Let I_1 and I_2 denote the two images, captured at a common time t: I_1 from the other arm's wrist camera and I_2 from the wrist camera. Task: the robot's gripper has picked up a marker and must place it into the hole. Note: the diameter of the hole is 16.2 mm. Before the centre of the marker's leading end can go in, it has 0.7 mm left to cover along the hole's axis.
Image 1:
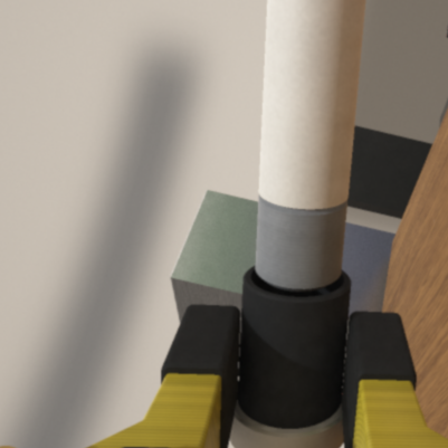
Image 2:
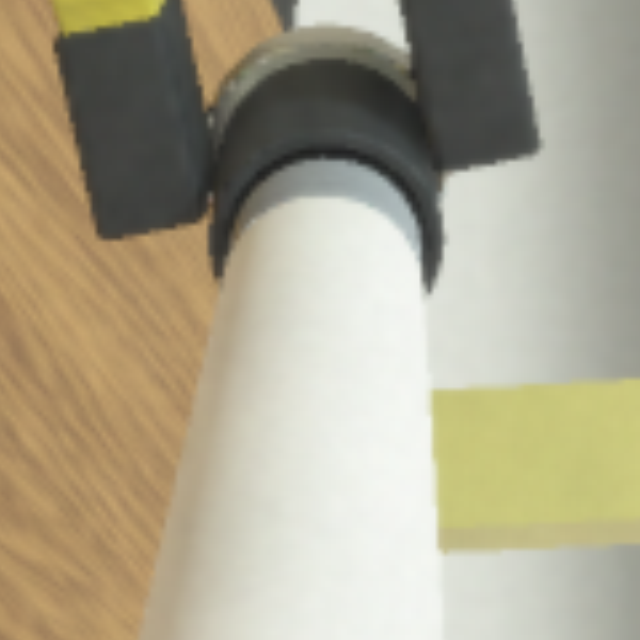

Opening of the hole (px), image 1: [297, 276]
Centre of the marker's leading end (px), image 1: [298, 272]
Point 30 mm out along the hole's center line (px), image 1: [309, 104]
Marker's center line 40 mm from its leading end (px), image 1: [314, 39]
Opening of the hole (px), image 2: [326, 243]
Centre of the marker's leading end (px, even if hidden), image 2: [326, 247]
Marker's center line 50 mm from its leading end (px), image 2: [310, 436]
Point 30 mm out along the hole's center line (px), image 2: [327, 380]
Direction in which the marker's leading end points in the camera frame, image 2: [-0.09, -0.16, 0.98]
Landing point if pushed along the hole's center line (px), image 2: [326, 244]
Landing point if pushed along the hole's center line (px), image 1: [298, 276]
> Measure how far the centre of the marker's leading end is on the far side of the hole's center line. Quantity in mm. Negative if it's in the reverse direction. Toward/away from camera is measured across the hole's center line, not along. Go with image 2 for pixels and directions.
0
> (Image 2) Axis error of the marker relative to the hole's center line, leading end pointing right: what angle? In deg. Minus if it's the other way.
+1
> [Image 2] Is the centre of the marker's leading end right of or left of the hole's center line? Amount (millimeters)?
0 mm
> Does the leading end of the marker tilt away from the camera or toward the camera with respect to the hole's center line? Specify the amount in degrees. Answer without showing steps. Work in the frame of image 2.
Away, 5 degrees
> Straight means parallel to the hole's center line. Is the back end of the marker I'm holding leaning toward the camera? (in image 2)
Yes.
